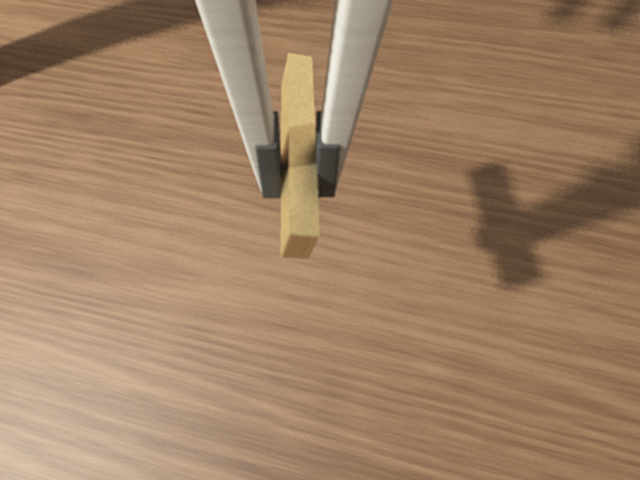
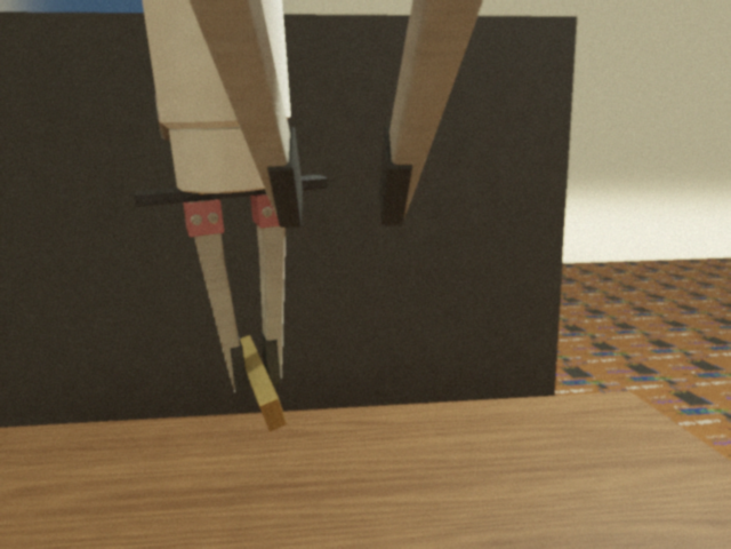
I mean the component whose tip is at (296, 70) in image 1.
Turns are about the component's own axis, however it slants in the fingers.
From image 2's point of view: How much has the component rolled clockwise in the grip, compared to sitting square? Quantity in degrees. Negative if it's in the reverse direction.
-12
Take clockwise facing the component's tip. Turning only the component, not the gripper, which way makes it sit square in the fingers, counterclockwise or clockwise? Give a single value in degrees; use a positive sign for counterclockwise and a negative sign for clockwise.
-12
